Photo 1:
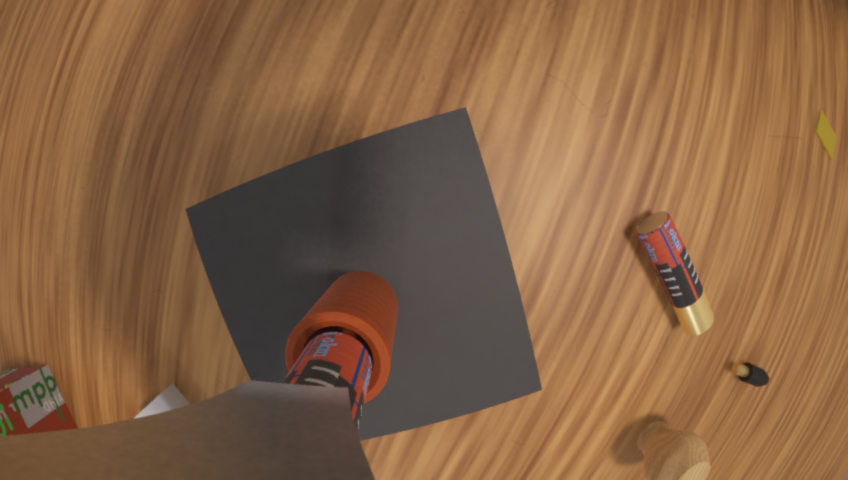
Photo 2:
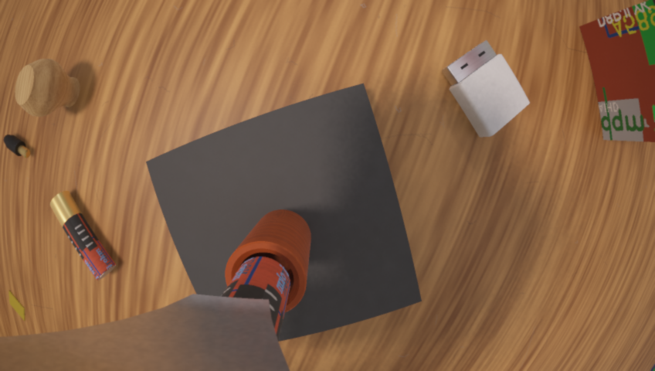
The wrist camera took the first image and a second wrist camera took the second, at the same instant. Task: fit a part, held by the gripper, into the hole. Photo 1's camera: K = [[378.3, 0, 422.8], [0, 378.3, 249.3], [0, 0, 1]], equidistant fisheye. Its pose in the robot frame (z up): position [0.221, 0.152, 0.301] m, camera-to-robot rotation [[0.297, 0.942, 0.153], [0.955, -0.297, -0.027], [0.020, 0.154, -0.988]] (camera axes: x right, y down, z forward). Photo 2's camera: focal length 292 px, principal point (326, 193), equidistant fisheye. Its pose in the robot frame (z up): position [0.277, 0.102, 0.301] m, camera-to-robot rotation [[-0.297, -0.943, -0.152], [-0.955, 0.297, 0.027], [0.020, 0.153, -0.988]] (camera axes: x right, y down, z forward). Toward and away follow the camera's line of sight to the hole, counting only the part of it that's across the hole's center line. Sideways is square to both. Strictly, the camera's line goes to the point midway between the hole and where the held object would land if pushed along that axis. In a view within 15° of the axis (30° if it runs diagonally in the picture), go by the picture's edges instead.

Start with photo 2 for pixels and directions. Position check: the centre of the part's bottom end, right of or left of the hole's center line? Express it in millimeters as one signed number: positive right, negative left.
0

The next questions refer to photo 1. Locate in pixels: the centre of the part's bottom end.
(337, 363)

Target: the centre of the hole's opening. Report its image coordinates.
(335, 363)

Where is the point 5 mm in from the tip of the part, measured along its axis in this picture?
(332, 374)

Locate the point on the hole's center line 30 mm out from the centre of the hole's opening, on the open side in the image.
(295, 456)

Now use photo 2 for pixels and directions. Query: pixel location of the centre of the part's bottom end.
(263, 281)

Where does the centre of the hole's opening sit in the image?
(264, 281)

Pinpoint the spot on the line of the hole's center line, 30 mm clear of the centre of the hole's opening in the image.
(235, 353)

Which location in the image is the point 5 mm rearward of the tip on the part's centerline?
(259, 289)

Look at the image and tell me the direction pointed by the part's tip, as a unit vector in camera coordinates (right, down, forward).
[-0.02, -0.15, 0.99]

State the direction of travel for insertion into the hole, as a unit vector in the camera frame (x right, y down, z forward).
[-0.02, -0.15, 0.99]

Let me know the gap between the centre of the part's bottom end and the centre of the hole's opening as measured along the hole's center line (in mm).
0

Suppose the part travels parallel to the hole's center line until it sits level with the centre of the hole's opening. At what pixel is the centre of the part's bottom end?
(263, 281)

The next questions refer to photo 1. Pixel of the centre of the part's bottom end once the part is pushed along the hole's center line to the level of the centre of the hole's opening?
(337, 363)
